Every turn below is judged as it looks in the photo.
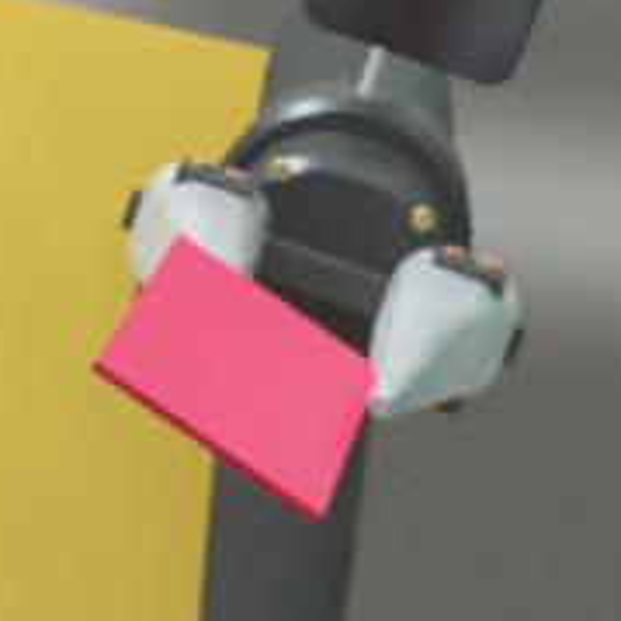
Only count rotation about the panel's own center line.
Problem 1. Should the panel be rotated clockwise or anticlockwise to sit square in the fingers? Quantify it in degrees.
anticlockwise, 15 deg
